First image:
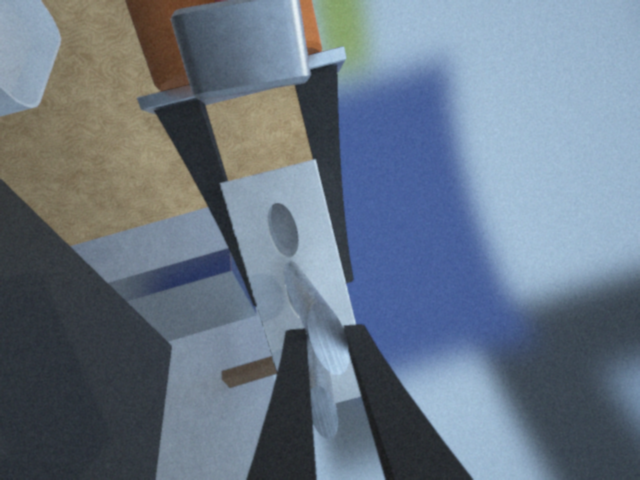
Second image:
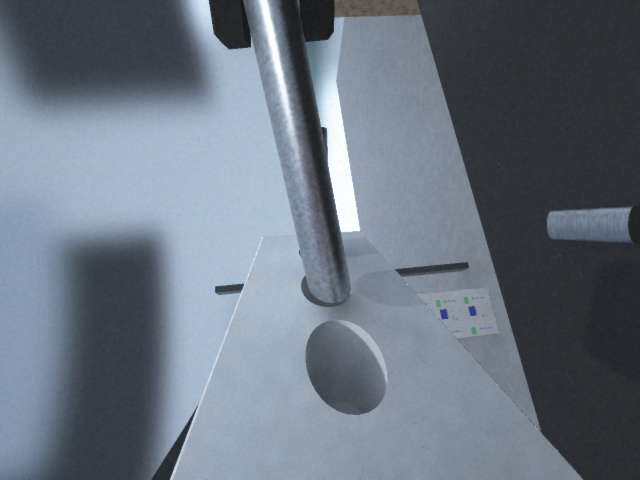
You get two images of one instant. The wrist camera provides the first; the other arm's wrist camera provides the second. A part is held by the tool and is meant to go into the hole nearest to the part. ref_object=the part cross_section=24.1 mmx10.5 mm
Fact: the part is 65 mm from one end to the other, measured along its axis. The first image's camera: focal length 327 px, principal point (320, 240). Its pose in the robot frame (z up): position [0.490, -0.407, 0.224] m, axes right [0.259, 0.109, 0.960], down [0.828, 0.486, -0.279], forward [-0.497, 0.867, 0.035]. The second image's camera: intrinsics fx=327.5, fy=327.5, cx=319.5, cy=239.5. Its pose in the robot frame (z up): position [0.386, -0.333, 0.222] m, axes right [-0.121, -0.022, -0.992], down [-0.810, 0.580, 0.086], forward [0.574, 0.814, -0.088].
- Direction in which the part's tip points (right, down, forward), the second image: [0.20, 0.94, 0.26]
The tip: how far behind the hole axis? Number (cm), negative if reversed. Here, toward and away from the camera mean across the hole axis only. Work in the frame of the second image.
-0.7
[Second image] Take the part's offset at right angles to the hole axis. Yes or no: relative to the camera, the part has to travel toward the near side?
No
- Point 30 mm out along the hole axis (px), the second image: (321, 176)
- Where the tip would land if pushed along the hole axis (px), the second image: (328, 295)
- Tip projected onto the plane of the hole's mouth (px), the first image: (296, 281)
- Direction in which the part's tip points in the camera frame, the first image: [-0.21, -0.12, 0.97]
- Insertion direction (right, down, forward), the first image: [-0.06, -0.17, 0.98]
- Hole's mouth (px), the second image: (325, 285)
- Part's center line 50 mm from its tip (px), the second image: (284, 71)
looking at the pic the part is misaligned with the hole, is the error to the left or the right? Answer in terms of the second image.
to the right
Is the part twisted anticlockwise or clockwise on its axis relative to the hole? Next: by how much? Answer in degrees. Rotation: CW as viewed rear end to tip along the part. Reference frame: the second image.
Anticlockwise, 5°
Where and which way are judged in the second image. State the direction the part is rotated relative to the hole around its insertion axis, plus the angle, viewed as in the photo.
counterclockwise, 5°
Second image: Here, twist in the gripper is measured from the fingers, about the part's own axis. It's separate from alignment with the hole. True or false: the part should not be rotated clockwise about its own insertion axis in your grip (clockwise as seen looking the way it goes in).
False
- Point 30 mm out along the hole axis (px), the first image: (301, 319)
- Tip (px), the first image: (296, 283)
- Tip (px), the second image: (328, 282)
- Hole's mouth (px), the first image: (300, 295)
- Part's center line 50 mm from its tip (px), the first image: (318, 320)
